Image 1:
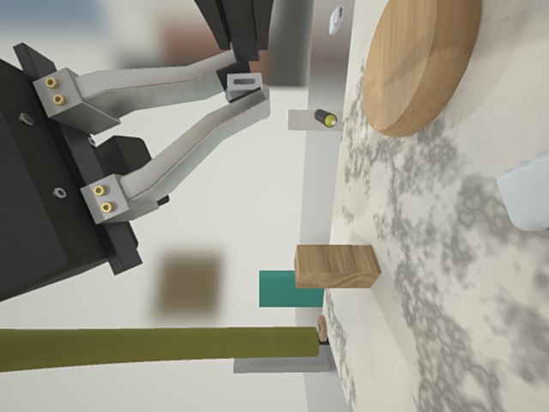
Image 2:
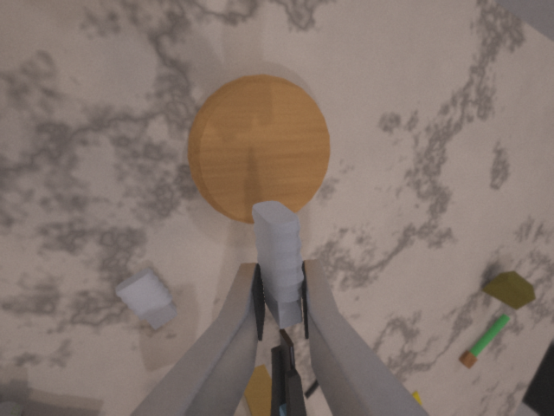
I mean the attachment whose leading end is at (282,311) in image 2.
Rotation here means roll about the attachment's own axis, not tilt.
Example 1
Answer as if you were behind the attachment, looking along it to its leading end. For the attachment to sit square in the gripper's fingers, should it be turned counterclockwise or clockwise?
Clockwise

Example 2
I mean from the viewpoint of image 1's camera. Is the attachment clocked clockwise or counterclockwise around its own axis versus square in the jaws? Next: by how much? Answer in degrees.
Clockwise, 22°

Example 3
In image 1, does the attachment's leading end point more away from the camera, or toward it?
Toward

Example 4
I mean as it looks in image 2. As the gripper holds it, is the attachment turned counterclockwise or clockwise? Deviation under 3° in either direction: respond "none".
Counterclockwise
